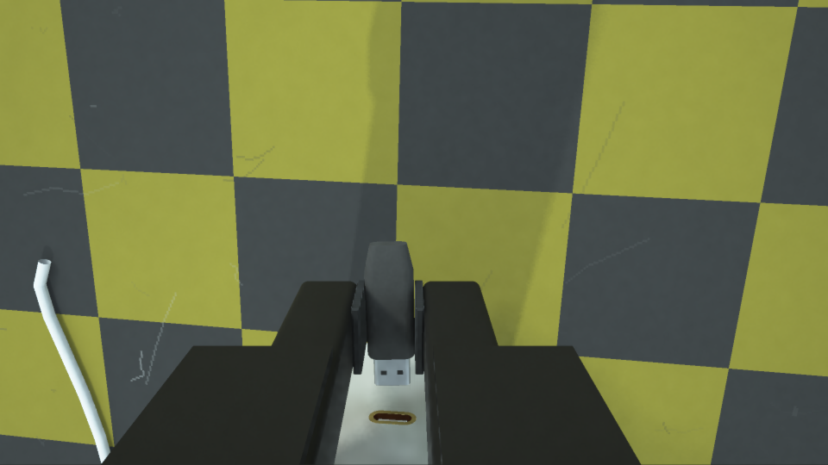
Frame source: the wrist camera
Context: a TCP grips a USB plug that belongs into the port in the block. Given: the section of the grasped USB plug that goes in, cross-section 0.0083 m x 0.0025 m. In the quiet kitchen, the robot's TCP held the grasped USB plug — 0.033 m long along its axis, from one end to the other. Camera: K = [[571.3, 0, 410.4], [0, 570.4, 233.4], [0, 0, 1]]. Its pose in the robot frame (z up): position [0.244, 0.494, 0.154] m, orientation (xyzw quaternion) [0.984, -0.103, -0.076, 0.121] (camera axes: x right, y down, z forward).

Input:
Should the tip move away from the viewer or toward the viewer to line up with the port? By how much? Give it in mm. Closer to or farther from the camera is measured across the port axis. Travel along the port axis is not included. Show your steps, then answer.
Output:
Tip at x=392, y=383, port at x=392, y=417
Gap along the axis ≈ 8.0 mm
Pushed straight in, it lands at x=393, y=414
Its miss has a component of 3.1 px away from the viewer
Scale that way ≈ 2.43 px/mm
Offset = 3.1 / 2.43 = 1.3 mm
Answer: 1.3 mm toward
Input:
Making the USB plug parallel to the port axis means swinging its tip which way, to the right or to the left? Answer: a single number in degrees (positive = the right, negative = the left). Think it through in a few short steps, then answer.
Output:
Tip at x=392, y=383
30 mm back along its center line: x=388, y=256
If it were straight, that would be at x=390, y=258
The difference has a component of 1.8 px to the left
At about 4.62 px/mm, that's 1.8 / 4.62 = 0.4 mm
Its back end leans asin(0.4 / 30) = 1° that way, so its tip points to the right
Answer: -1
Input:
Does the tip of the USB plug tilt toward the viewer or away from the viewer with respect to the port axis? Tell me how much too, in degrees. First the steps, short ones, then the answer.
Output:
If it were straight, the USB plug would be seen about 61° from end-on
It's seen about 64° from end-on
Its back end leans 64 - 61 = 3° away from the viewer, so its tip points toward the viewer
Answer: 3° toward
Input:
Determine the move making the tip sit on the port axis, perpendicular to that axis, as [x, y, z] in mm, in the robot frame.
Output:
[0.0, 0.0, 1.3]
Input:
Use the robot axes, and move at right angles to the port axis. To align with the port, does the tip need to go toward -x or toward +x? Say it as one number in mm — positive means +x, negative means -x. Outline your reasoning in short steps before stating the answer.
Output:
Move to the right ≈ -0.2 mm, along [0.96, -0.21, -0.17]
Move away from the viewer ≈ -1.3 mm, along [-0.16, 0.04, -0.99]
x: -0.2 × 0.96 + -1.3 × -0.16 = 0.0 mm
Answer: 0.0
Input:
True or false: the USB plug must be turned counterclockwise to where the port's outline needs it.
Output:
False
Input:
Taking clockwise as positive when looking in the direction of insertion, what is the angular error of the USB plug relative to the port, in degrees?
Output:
-7°
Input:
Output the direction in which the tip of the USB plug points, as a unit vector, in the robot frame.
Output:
[-0.19, -0.98, 0.05]
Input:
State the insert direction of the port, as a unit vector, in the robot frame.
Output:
[-0.21, -0.98, 0.00]
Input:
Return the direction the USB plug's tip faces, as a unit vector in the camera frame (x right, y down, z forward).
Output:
[0.02, 0.98, 0.20]
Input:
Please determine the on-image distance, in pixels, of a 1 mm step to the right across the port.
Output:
4.3
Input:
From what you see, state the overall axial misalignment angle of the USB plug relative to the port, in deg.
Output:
3
